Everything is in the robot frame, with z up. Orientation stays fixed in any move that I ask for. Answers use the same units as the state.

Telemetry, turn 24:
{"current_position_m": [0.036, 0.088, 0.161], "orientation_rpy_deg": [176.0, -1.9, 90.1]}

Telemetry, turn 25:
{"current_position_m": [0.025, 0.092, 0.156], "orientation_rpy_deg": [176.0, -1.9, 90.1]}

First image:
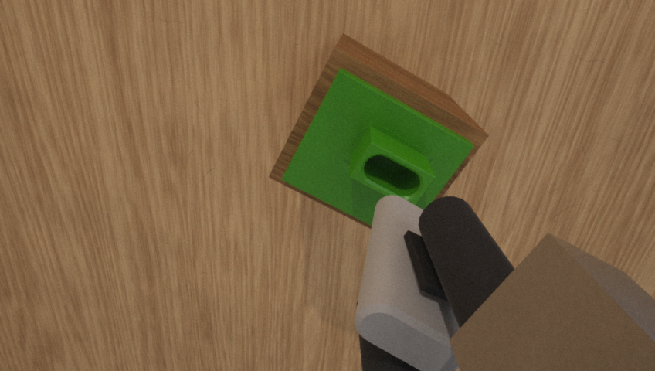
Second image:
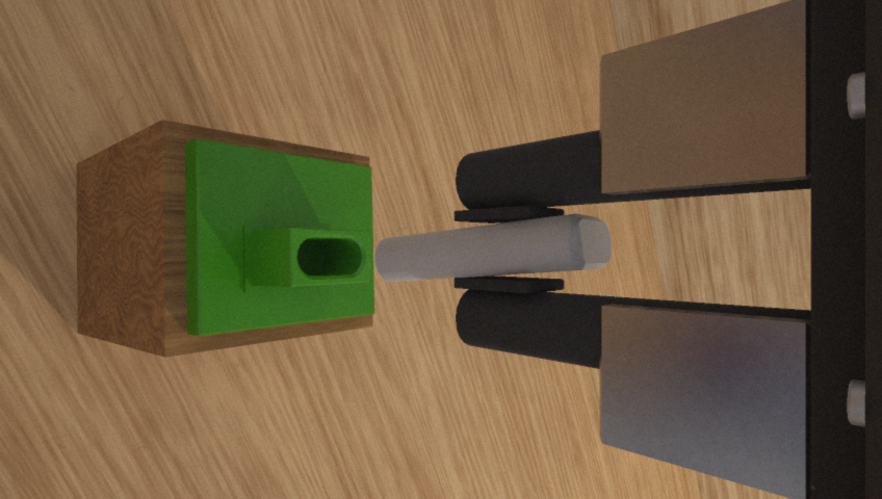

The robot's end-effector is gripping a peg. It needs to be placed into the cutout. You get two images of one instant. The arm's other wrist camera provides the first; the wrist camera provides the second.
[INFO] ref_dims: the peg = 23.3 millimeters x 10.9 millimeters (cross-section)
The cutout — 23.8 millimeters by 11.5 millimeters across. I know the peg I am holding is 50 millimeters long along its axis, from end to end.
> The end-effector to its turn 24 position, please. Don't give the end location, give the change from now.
[0.011, -0.004, 0.005]
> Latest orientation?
[176.0, -1.9, 90.1]
